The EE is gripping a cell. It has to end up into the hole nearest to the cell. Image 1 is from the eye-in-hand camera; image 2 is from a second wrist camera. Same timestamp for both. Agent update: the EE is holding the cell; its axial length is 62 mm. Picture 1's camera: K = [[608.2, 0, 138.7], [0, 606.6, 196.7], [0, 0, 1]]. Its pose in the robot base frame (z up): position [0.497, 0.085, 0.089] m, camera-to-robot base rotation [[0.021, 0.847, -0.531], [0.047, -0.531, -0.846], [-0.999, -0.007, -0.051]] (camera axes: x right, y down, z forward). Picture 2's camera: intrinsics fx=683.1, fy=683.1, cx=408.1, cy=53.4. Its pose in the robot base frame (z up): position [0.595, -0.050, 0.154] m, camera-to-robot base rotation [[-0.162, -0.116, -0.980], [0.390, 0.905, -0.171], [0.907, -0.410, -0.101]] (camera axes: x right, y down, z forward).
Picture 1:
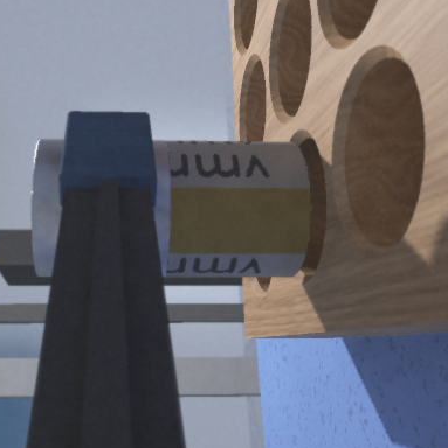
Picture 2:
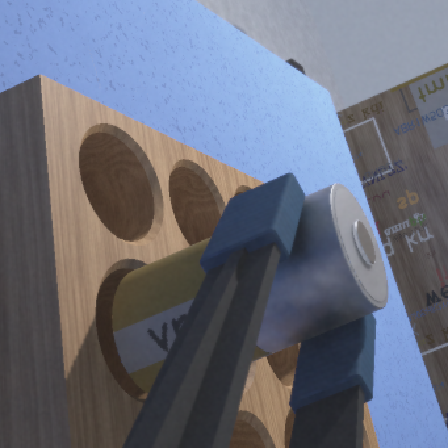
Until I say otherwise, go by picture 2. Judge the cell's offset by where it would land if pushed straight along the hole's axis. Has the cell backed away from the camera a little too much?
No
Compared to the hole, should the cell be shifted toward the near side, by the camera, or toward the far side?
Toward the far side, 1.7 mm.
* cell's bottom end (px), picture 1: (290, 209)
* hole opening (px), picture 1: (299, 206)
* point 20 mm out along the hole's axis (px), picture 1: (219, 206)
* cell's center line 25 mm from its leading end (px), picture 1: (188, 208)
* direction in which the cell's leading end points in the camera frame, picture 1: [1.00, 0.01, 0.05]
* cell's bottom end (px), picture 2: (152, 331)
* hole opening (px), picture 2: (144, 328)
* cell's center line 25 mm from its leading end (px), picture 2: (236, 296)
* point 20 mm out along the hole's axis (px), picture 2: (210, 300)
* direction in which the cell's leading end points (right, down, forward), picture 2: [-0.91, 0.41, 0.10]
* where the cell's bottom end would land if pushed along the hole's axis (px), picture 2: (142, 335)
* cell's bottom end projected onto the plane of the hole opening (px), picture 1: (301, 209)
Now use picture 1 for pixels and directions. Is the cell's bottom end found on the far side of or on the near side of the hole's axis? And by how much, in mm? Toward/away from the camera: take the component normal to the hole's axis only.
near side, 2.2 mm
